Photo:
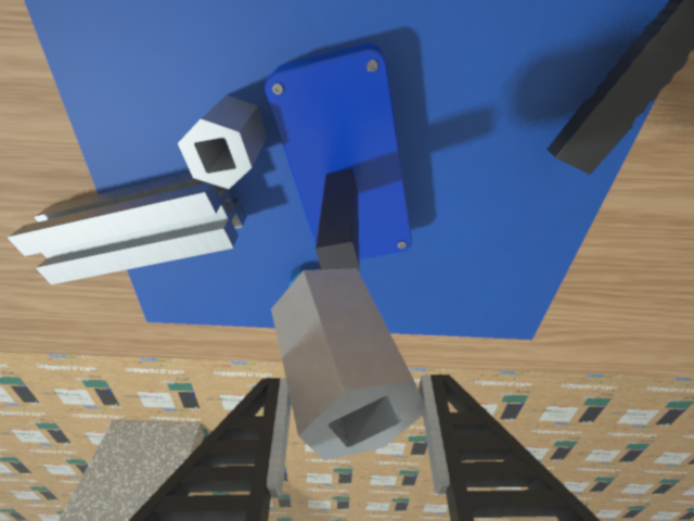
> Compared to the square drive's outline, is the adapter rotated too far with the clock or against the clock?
against
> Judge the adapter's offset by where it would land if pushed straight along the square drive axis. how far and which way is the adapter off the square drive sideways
3 mm left
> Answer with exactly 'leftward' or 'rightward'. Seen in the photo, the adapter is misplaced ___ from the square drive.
leftward
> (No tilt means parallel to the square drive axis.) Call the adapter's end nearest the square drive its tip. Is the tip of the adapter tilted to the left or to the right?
The tip is tilted to the left.
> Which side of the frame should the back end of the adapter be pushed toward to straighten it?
Left
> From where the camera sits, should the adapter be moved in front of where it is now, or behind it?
behind
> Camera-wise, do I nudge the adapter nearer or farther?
farther
